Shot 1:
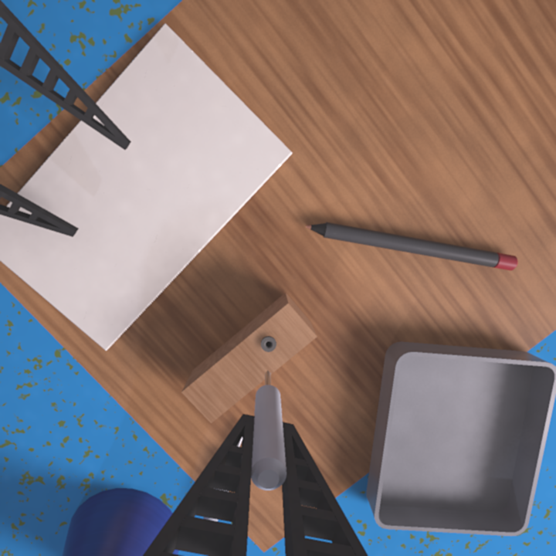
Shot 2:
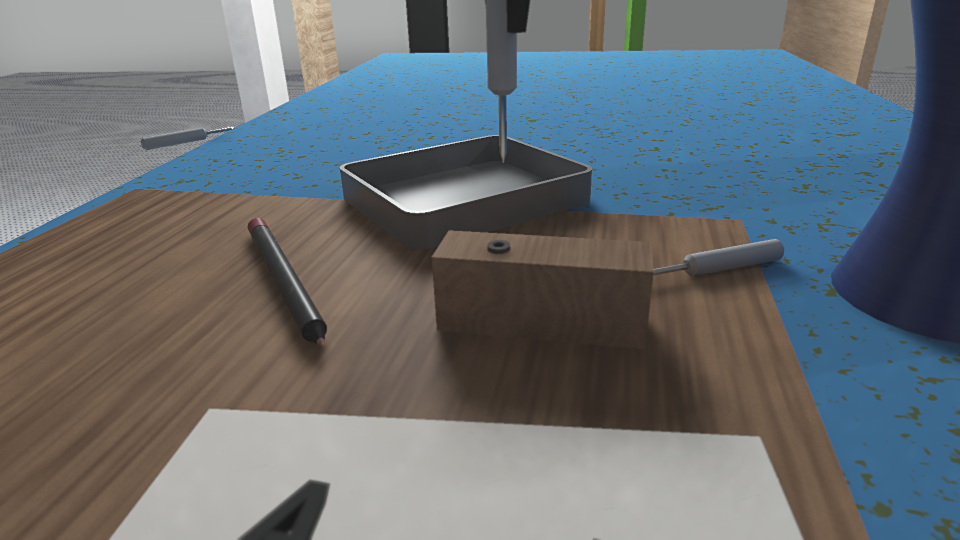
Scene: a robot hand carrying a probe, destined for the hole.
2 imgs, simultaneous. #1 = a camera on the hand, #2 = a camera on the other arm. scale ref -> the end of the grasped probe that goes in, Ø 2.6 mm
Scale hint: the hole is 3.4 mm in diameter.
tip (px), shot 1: (267, 370)
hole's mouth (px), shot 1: (268, 344)
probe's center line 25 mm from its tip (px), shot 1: (267, 396)
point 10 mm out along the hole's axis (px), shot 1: (268, 351)
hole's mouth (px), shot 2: (498, 244)
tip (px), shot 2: (503, 163)
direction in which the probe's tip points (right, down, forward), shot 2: [0.03, 0.89, 0.45]
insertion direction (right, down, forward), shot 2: [0.03, 0.89, 0.45]
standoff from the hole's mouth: 30 mm
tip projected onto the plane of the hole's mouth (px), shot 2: (504, 243)
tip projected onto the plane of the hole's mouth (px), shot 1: (267, 348)

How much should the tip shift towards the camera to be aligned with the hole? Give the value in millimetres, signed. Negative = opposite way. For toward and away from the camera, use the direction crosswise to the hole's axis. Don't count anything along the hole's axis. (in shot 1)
2

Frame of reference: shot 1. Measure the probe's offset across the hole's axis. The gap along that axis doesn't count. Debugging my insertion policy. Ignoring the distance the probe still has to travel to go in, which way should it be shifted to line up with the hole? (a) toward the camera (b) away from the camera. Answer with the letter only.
a

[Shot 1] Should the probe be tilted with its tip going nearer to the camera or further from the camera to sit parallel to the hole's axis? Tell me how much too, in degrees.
0 deg

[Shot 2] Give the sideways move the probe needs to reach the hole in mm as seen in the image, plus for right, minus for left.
-2 mm

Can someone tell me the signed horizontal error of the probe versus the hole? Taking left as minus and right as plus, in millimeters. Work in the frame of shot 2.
+2 mm
